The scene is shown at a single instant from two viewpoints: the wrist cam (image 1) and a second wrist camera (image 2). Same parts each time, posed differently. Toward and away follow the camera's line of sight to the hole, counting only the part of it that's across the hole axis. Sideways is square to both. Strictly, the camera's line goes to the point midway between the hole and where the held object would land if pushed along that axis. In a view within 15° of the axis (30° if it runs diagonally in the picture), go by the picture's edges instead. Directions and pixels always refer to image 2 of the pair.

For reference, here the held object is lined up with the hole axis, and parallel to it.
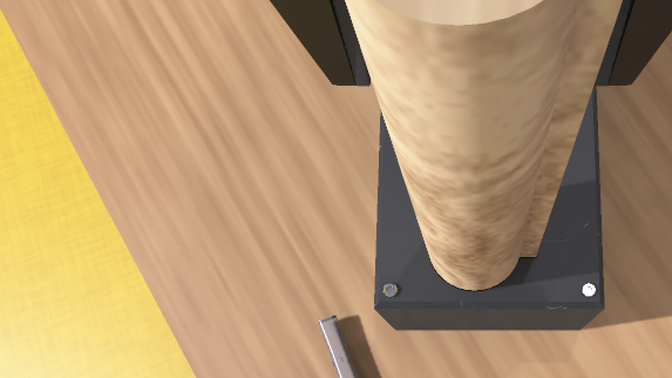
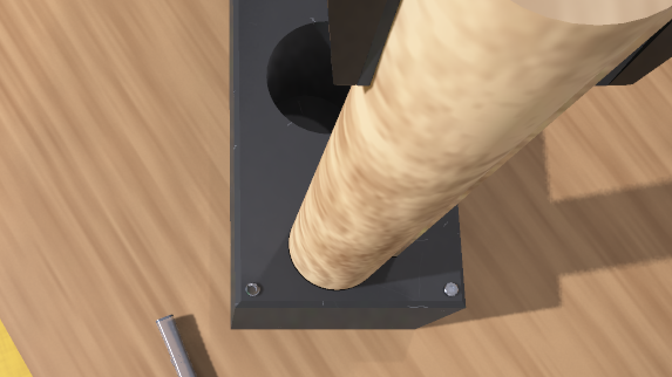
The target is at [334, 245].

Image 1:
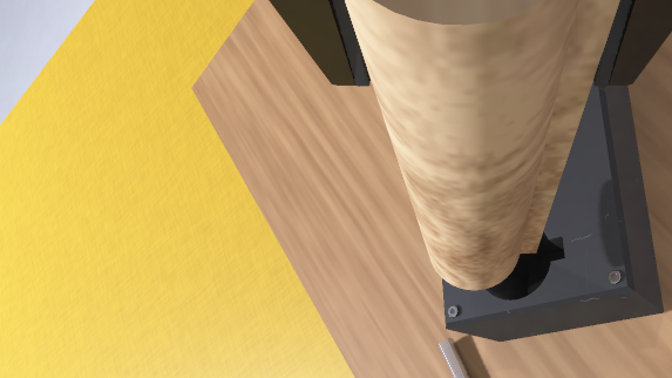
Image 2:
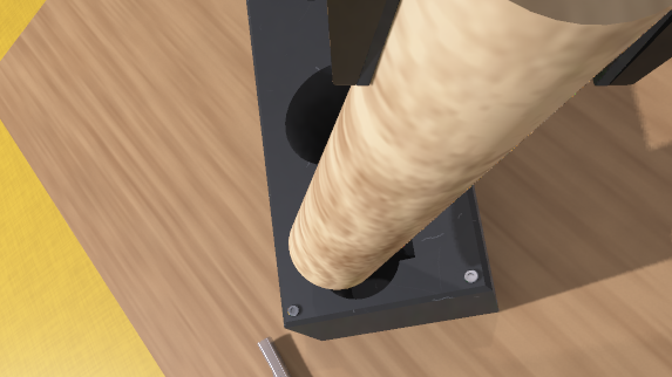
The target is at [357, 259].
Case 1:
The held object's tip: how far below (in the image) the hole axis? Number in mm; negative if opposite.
+2.3

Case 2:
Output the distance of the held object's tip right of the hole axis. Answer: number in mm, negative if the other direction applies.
+0.4

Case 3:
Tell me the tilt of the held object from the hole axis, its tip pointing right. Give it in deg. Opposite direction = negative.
-28.7

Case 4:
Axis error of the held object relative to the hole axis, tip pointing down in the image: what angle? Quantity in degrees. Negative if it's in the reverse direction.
+0.3

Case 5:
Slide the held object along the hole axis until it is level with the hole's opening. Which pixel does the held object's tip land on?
[358, 265]

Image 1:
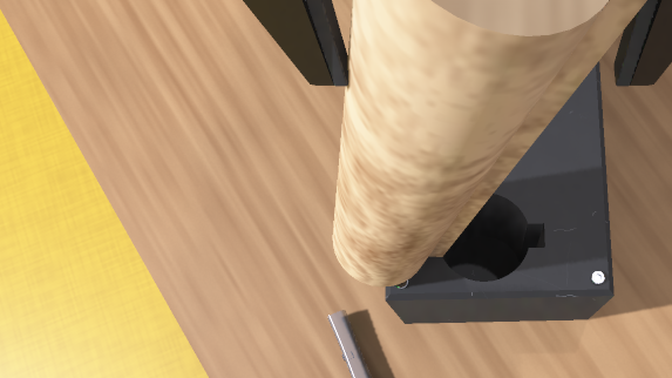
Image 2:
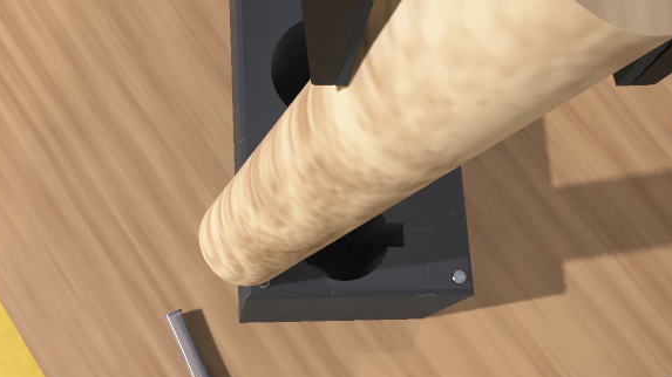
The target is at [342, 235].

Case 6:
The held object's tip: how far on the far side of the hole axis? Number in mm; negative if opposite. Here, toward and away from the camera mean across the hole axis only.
-16.4

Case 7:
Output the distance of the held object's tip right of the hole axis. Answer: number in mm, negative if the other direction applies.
-27.9

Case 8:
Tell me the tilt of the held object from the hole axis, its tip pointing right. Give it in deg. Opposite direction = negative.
-14.5

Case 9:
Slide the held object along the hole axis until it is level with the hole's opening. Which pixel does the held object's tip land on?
[243, 245]

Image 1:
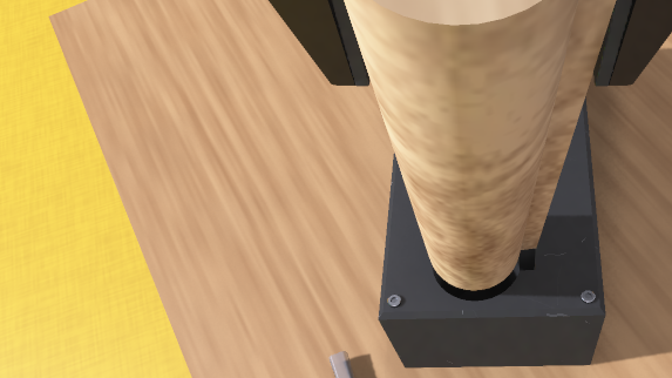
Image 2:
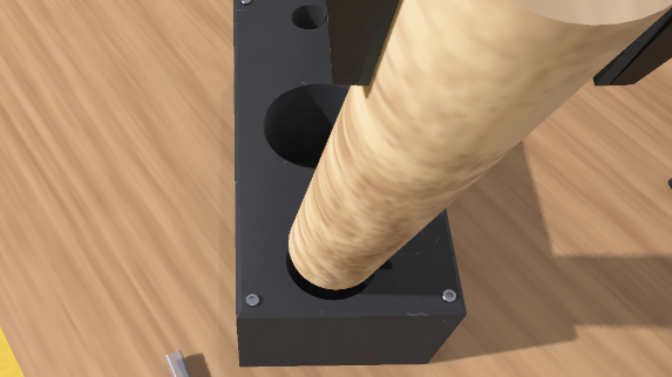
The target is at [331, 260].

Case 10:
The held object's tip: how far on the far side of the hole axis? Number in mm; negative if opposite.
+0.1

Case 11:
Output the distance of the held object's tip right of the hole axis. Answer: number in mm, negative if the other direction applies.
0.0

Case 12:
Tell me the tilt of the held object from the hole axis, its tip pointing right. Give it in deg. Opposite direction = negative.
-7.7

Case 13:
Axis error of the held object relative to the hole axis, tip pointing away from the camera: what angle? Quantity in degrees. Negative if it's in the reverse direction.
+13.5

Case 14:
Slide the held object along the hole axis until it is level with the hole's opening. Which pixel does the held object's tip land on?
[331, 260]
